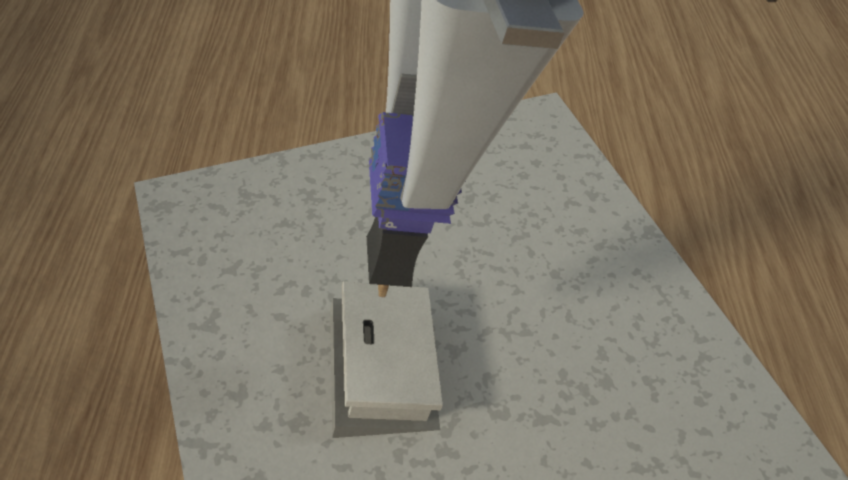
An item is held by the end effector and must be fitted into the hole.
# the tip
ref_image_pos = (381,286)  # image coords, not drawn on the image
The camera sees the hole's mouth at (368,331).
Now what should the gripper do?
It's lined up and straight, so push it straight in.
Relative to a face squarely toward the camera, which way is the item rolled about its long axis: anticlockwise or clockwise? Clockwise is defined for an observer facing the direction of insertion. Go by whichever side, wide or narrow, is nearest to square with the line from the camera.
Anticlockwise
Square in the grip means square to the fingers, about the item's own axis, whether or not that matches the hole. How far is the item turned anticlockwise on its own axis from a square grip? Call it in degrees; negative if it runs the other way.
-5
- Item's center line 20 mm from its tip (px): (390,256)
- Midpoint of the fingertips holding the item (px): (414,167)
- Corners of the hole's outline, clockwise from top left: (364,320), (371,320), (373,343), (365,343)
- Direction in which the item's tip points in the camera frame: [-0.22, 0.68, 0.70]
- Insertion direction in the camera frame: [-0.22, 0.68, 0.70]
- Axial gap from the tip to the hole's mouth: 33.4 mm
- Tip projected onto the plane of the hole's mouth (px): (368,331)
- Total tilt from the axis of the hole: 0°
